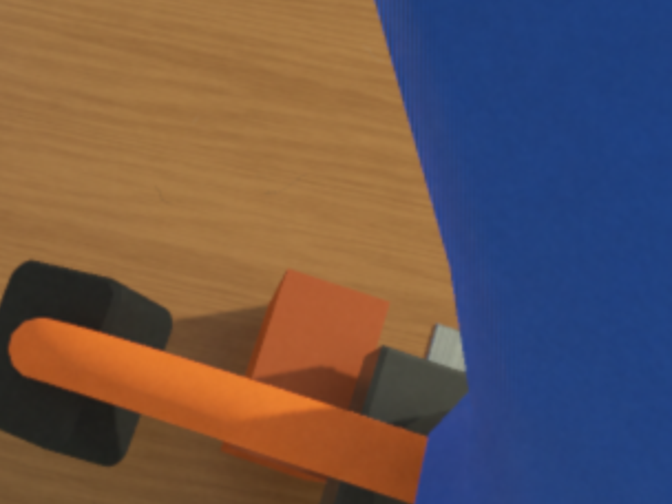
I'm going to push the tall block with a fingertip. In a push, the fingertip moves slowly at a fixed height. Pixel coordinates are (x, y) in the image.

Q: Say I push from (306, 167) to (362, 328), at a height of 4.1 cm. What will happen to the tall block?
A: It slides, and turns clockwise by about 15° (seen from above).
